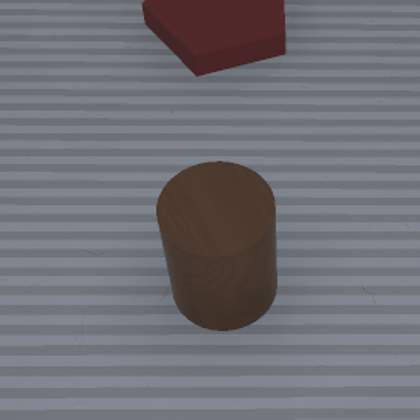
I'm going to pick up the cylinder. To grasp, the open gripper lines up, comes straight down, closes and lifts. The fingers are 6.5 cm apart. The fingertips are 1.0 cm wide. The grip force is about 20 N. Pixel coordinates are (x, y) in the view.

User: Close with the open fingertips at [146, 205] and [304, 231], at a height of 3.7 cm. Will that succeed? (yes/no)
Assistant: yes
